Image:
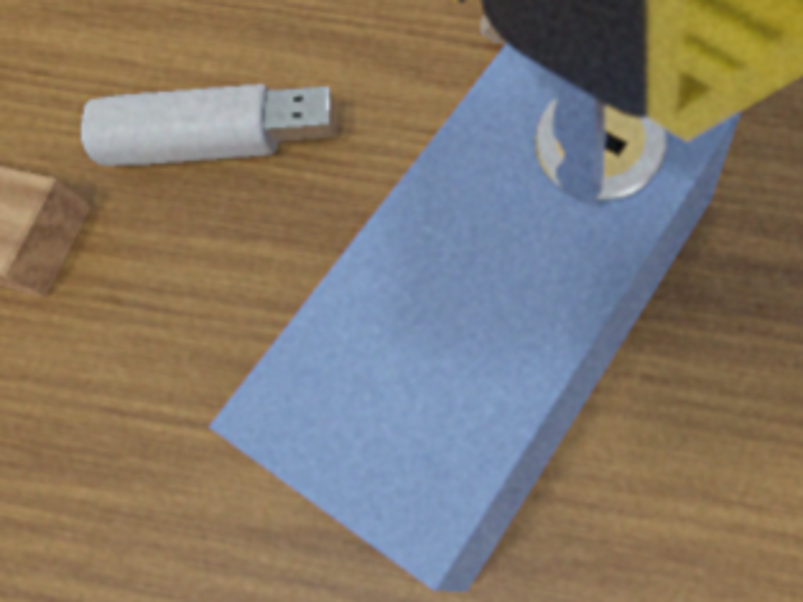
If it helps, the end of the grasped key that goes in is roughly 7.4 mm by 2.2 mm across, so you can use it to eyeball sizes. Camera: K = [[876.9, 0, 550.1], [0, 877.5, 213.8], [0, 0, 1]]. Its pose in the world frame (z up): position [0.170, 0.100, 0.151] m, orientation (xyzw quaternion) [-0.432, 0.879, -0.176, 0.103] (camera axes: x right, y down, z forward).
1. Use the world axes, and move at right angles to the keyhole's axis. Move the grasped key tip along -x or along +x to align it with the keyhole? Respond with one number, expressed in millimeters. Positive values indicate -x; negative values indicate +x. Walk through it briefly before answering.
Move right ≈ 3.2 mm, along [-0.64, -0.77, 0.00]
Move farther from the camera ≈ 9.2 mm, along [0.77, -0.64, 0.00]
x: 3.2 × -0.64 + 9.2 × 0.77 = 5.0 mm
Answer: -5.0

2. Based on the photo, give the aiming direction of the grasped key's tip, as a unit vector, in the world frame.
[-0.04, 0.02, -1.00]

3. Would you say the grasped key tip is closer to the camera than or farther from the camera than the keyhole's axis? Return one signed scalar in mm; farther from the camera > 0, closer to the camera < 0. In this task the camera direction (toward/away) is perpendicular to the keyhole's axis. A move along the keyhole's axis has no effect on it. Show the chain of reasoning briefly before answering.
Tip at (577, 192), keyhole at (600, 137)
Gap along the axis ≈ 0.2 mm
Pushed straight in, it lands at (577, 193)
Its miss has a component of 56.5 px closer to the camera
Scale that way ≈ 6.13 px/mm
Offset = 56.5 / 6.13 = 9.2 mm
Answer: -9.2

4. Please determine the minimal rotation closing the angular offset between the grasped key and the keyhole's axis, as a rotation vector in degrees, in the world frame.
[-1, -2, 0]

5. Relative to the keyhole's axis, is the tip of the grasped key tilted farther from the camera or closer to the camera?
closer

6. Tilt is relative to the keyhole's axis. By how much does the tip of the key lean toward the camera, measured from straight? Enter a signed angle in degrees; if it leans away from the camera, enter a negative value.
2°

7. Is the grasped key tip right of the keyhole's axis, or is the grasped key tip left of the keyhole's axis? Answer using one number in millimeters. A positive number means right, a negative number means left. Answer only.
-3.2

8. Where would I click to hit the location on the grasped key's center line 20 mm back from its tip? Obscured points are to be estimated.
(575, 118)

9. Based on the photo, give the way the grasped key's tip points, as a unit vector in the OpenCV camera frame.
[0.04, 0.44, 0.90]

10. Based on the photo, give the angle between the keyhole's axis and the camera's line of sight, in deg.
28

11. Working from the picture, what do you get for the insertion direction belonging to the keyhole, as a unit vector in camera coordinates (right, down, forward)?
[0.03, 0.40, 0.92]

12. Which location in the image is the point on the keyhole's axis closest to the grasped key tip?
(600, 136)
